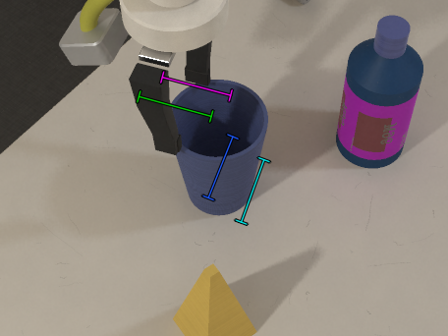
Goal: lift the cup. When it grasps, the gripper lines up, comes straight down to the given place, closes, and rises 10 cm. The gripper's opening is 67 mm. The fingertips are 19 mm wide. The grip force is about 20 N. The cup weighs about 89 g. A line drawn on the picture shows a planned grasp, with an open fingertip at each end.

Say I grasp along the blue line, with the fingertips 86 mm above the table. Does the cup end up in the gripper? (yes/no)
yes
